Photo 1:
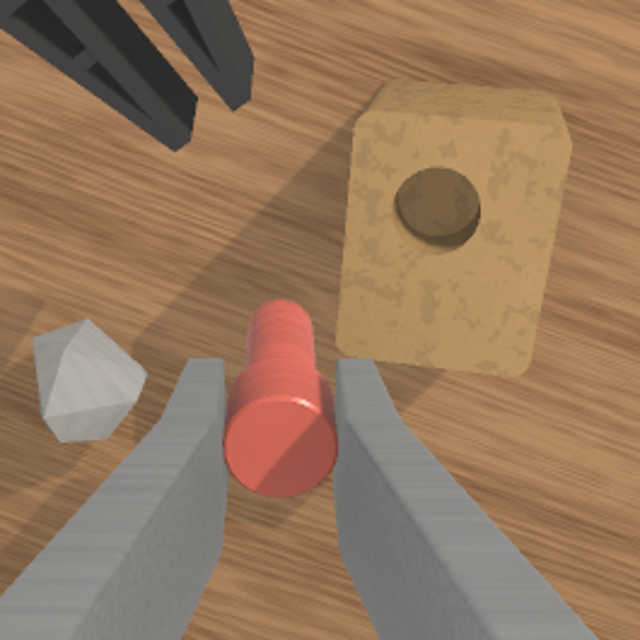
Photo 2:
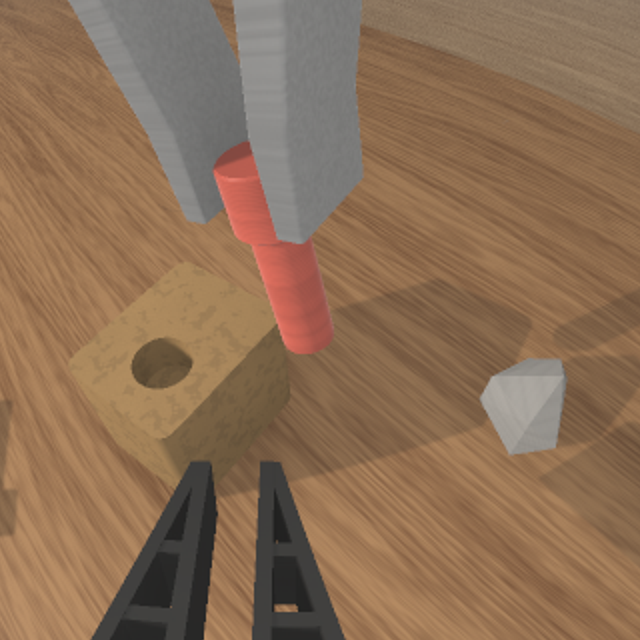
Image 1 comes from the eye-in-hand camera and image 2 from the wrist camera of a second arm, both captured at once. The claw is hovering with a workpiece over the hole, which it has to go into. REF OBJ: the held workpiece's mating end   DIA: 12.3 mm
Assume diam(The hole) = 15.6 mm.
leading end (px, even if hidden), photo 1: (280, 328)
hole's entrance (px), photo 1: (436, 211)
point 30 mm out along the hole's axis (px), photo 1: (425, 263)
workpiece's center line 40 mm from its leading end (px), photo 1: (280, 423)
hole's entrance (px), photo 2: (161, 362)
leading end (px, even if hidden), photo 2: (309, 337)
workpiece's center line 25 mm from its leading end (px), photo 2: (285, 254)
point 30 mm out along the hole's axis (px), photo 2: (127, 274)
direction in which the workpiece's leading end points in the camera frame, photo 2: [0.23, 0.78, 0.59]
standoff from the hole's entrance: 2.3 mm
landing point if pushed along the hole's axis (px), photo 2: (309, 343)
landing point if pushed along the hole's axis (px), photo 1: (282, 324)
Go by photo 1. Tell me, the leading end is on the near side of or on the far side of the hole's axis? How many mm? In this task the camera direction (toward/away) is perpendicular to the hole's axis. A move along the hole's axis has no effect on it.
far side, 30.9 mm
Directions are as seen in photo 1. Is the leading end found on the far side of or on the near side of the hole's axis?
far side
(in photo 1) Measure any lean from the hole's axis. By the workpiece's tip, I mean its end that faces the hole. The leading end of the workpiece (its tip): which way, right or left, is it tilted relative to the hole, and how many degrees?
Left, 10.4°
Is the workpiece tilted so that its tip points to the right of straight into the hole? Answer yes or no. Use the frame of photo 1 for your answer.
no
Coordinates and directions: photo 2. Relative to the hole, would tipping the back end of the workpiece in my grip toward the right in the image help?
Yes
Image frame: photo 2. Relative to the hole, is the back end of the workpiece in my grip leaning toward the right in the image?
No
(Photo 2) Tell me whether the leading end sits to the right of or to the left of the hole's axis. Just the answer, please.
right
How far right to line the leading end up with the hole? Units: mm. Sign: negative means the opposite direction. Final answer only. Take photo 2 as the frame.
-35.8
